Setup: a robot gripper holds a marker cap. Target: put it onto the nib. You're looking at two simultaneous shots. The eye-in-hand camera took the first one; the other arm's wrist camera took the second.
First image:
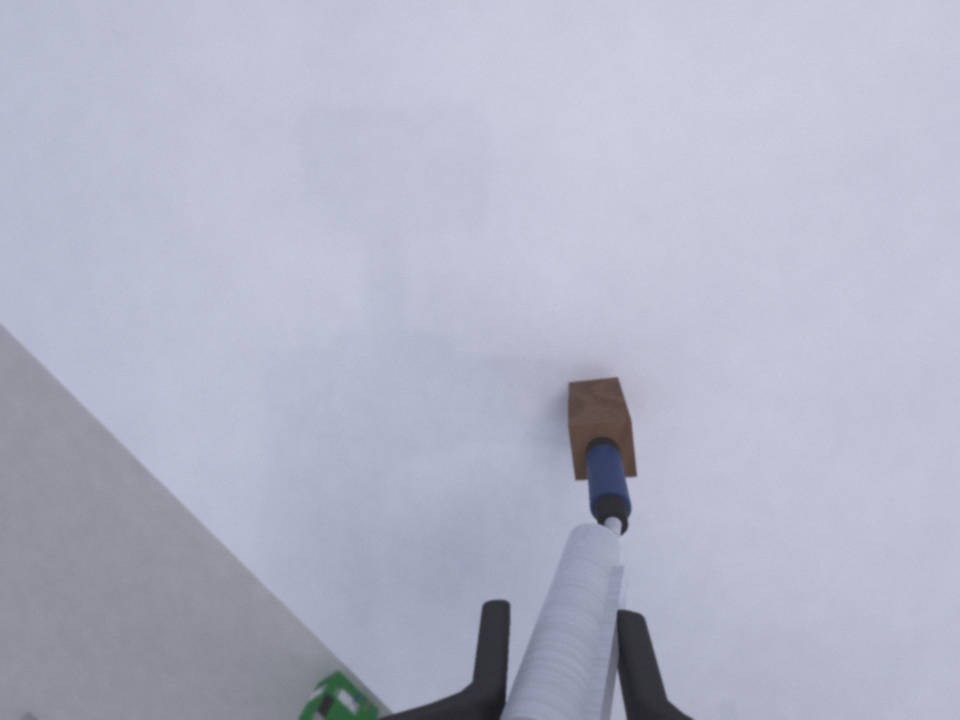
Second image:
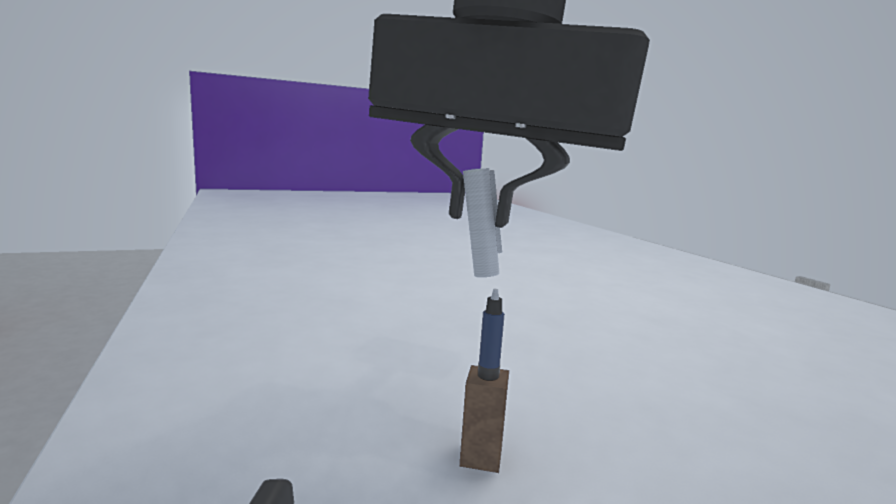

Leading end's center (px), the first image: [594, 547]
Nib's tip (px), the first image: [614, 535]
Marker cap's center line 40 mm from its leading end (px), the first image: [558, 679]
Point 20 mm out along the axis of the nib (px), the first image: [622, 592]
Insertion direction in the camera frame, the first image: [0.18, -0.27, 0.95]
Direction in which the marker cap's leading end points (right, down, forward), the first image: [0.37, -0.21, 0.91]
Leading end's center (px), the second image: [486, 275]
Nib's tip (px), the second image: [495, 289]
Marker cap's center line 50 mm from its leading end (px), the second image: [476, 177]
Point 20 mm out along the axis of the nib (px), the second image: [499, 251]
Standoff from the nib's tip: 7 mm
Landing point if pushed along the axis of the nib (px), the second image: [485, 287]
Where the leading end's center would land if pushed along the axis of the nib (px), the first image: [593, 530]
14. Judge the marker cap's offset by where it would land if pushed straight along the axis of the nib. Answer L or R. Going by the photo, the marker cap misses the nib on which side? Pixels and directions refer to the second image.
L
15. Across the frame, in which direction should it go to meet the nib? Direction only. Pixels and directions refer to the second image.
right
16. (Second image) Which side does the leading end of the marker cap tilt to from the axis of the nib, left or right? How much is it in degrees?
Right, 10 degrees
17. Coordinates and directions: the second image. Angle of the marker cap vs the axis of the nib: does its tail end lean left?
Yes
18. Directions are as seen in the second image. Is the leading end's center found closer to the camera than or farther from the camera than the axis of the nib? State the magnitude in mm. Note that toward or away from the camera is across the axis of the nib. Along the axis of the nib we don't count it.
Farther, 2 mm
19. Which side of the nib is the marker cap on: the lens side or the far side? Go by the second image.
the far side
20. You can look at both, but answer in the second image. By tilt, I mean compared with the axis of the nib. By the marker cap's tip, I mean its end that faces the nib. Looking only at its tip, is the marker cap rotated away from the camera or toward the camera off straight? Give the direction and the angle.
Toward the camera, 5°
